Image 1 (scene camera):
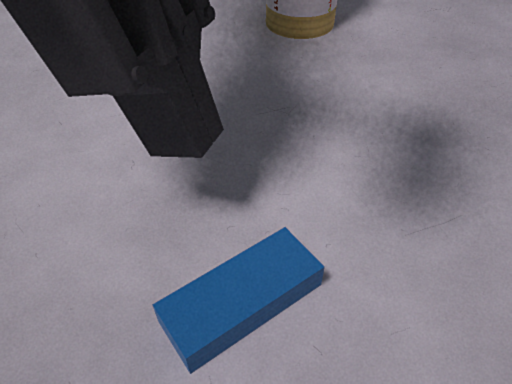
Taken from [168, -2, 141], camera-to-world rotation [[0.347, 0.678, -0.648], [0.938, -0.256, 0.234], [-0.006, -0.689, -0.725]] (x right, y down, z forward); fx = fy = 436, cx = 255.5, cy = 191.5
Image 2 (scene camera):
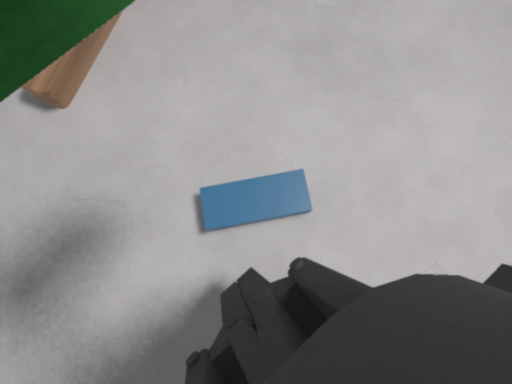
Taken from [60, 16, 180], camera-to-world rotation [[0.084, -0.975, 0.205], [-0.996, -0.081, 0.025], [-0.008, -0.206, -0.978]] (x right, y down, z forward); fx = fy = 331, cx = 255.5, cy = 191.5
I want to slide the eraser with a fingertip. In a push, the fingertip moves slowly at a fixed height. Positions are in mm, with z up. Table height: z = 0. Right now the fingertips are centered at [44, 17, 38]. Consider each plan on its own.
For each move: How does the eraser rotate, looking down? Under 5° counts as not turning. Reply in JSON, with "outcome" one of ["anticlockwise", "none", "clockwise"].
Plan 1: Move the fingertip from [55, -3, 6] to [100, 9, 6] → {"outcome": "anticlockwise"}
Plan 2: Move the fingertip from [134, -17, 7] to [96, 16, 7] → {"outcome": "clockwise"}
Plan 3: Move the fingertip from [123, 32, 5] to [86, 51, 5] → {"outcome": "anticlockwise"}
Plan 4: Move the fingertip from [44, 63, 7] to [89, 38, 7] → {"outcome": "clockwise"}
